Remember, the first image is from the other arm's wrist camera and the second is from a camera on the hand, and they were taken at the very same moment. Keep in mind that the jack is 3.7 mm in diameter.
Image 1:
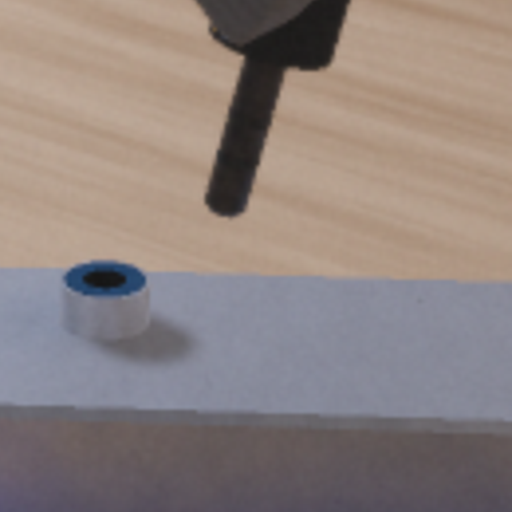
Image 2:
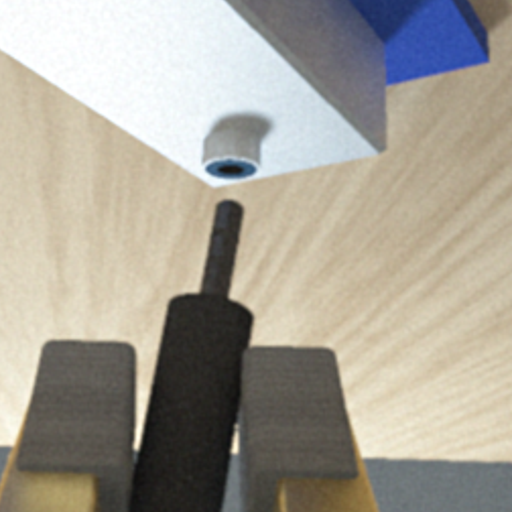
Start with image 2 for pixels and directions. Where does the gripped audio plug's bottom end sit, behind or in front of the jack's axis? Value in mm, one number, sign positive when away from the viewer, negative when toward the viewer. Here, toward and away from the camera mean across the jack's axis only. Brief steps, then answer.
Image 2: tip at (230, 204), jack at (230, 169)
Image 1: tip at (222, 211), jack at (105, 279)
Let g be the gap along the axis, d the offset away from image 2's camera, and s the offset to the right in image 2
s ≈ 0.1 mm
In image 2 it looks 4.0 mm out along the axis: 0.92 g + 0.38 d = 4.0
In image 1 it looks 9.3 mm across the axis (right is positive): -0.86 d - 0.51 s = 9.3
Solving: g = 8.8 mm, d = -10.9 mm
=> -10.9
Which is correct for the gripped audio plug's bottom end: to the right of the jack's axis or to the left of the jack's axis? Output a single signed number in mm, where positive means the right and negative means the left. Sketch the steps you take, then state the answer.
Tip at (230, 204), jack at (230, 169)
Gap along the axis ≈ 8.9 mm
Pushed straight in, it lands at (232, 134)
Its miss has a component of 0.6 px to the right
Scale that way ≈ 8.0 px/mm
Offset = 0.6 / 8.0 = 0.1 mm
=> 0.1
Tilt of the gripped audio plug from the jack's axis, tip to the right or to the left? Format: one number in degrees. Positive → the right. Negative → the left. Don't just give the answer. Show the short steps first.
Tip at (230, 204)
30 mm back along its center line: (185, 448)
If it were straight, that would be at (226, 461)
The difference has a component of 40.2 px to the left
At about 9.27 px/mm, that's 40.2 / 9.27 = 4.3 mm
Its rear end leans asin(4.3 / 30) = 8° that way, so its tip points to the right
=> 8
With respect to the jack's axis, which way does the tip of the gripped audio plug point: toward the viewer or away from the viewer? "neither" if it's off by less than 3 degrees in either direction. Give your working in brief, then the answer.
If it were straight, the gripped audio plug would be seen about 70° from end-on
It's seen about 60° from end-on
Its rear end leans 70 - 60 = 10° toward the viewer, so its tip points away from the viewer
=> Away
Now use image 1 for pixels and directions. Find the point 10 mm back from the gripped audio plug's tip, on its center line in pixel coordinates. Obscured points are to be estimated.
(256, 93)
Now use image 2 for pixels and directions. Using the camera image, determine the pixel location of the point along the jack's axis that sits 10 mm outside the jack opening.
(229, 242)
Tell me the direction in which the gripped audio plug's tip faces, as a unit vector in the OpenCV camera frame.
[0.16, -0.91, 0.39]
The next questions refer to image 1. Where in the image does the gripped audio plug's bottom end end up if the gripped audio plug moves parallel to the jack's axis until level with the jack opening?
(217, 311)
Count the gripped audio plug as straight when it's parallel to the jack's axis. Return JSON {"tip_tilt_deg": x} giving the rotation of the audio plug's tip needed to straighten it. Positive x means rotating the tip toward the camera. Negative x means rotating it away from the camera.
{"tip_tilt_deg": -3}
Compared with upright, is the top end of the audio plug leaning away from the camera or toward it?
away
